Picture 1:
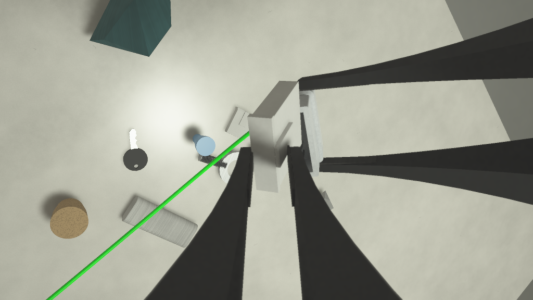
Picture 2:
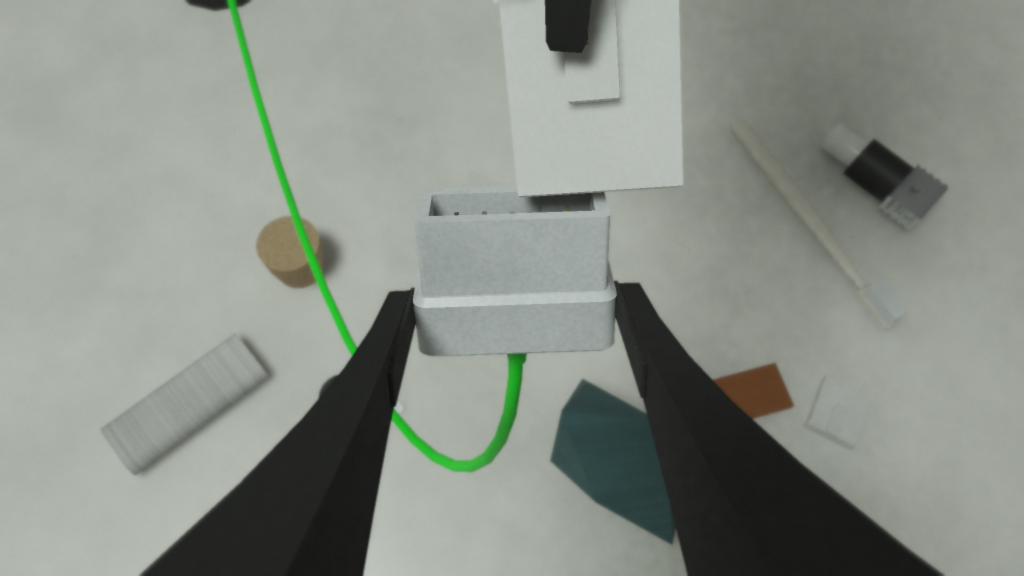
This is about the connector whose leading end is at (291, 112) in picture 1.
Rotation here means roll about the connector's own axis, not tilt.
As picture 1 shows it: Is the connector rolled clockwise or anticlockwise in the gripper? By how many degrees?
4.5° anticlockwise
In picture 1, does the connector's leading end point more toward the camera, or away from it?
away
